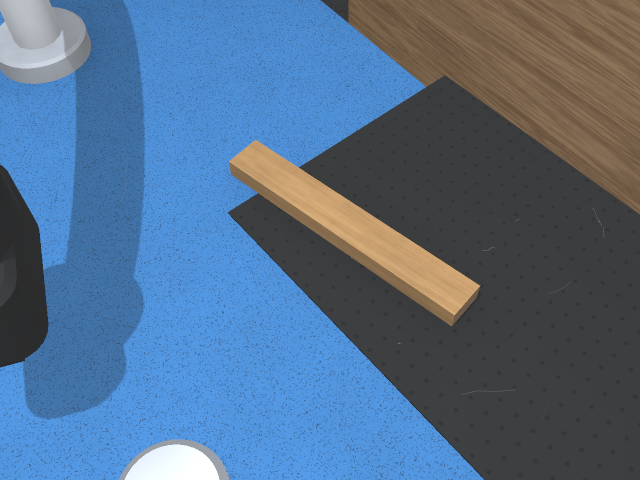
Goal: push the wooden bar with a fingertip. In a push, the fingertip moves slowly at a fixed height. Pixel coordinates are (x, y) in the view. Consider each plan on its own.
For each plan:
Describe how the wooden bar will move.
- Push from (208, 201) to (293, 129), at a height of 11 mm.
It slides, and turns clockwise by about 30° (seen from above).
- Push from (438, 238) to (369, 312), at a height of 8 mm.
It slides, and turns clockwise by about 30° (seen from above).
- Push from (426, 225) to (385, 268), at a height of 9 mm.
It slides, and turns clockwise by about 20° (seen from above).
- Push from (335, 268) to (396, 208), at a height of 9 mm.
It slides, and turns counterclockwise by about 30° (seen from above).
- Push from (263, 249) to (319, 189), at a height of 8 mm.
It slides, and turns clockwise by about 20° (seen from above).
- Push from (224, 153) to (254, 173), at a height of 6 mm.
It slides along with almost no turn.
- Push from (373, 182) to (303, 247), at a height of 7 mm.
It slides, and turns counterclockwise by about 30° (seen from above).
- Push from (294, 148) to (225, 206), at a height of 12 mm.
It slides, and turns counterclockwise by about 30° (seen from above).
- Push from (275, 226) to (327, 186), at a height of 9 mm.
It slides, and turns clockwise by about 20° (seen from above).
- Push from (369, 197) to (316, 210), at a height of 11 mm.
It slides, and turns counterclockwise by about 15° (seen from above).
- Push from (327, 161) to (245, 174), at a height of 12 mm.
It slides, and turns counterclockwise by about 15° (seen from above).
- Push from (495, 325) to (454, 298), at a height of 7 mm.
It slides along with almost no turn.
